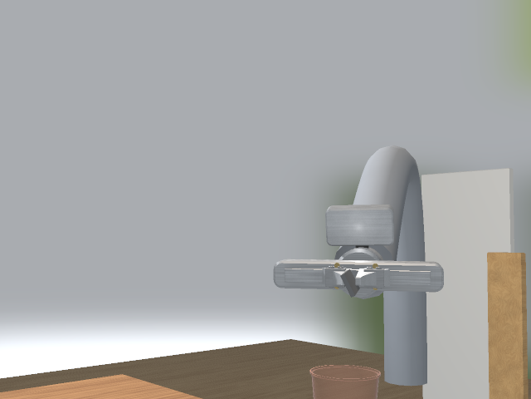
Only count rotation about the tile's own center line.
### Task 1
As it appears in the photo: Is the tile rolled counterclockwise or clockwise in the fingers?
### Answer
counterclockwise
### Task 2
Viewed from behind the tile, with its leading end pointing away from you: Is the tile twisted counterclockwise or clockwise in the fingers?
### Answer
clockwise
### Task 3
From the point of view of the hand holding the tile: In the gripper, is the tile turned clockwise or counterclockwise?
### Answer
clockwise
